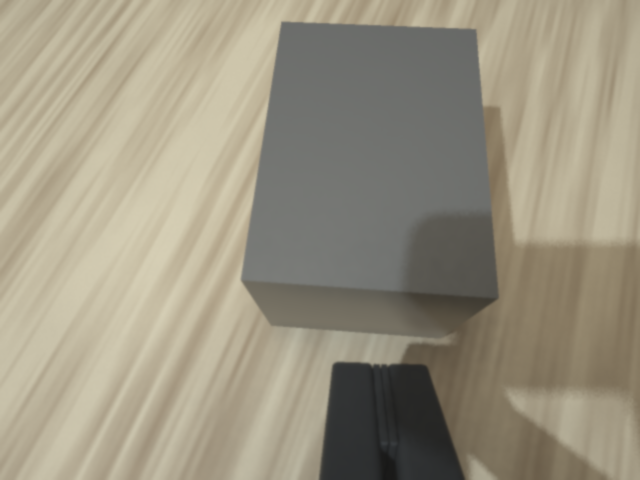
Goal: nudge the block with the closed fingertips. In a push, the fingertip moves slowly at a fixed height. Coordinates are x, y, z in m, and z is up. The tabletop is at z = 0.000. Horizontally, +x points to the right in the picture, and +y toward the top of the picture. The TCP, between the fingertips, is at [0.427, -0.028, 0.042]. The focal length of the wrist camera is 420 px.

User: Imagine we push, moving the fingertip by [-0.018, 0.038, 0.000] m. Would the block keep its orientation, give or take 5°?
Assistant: No

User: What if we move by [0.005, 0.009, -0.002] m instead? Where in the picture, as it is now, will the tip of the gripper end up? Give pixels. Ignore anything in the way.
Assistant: [395, 346]

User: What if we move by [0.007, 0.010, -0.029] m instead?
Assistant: [388, 358]

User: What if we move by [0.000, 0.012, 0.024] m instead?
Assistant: [388, 303]

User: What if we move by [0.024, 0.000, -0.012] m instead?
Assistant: [474, 391]

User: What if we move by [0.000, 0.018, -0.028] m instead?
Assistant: [364, 329]
